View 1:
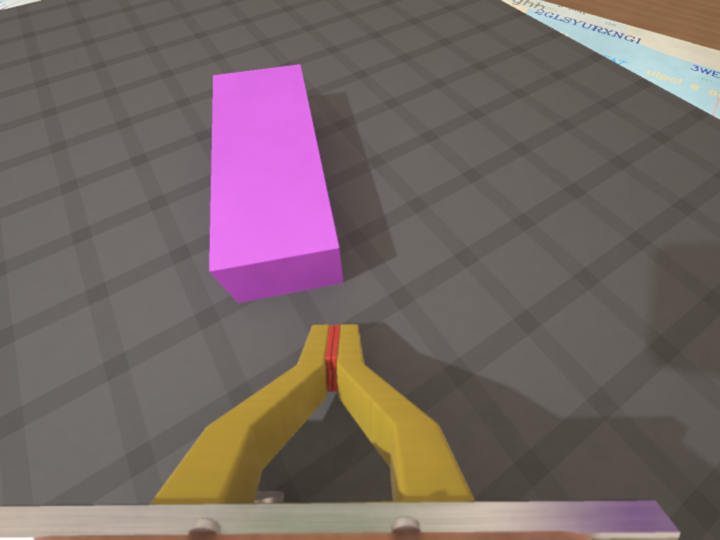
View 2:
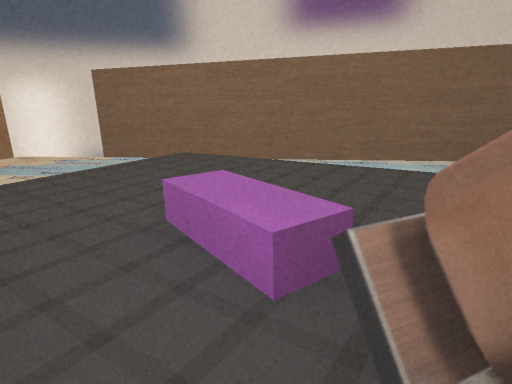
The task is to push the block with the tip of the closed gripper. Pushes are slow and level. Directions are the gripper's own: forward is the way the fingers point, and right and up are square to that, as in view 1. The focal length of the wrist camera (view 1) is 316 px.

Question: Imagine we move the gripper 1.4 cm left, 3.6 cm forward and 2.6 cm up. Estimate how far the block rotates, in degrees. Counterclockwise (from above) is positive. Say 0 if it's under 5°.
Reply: 0

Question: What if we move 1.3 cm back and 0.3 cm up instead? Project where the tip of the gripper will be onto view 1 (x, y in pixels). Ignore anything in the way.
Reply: [332, 359]
